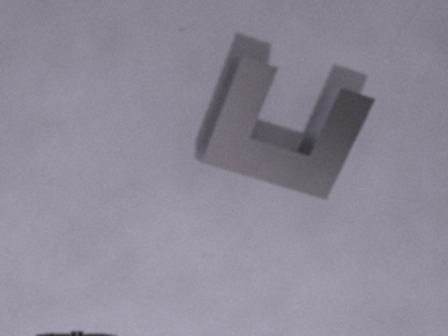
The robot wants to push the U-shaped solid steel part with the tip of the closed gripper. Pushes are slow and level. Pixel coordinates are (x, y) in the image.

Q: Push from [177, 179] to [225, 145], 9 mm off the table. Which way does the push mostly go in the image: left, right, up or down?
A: right

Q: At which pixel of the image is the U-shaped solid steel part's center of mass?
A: [277, 137]

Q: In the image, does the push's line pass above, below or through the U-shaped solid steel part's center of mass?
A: Above it

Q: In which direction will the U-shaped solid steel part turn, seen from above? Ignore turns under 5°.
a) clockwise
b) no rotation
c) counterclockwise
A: a
